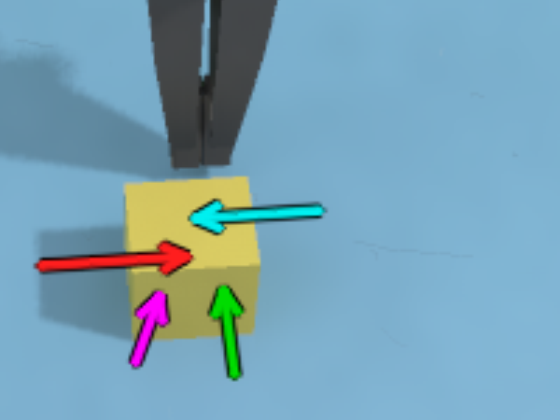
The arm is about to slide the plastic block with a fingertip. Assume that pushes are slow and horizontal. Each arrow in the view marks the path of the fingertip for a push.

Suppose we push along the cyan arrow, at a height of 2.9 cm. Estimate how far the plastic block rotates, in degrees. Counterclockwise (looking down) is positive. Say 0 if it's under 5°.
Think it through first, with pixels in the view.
The push goes from (319, 210) to (196, 218).
In the view, it goes mostly left.
The center of mass is at (189, 259). Projected to the push's height, it's at (190, 241).
The push's line passes above the center of mass.
Pushing left, above the center of mass, turns it counterclockwise.
Answer: 21
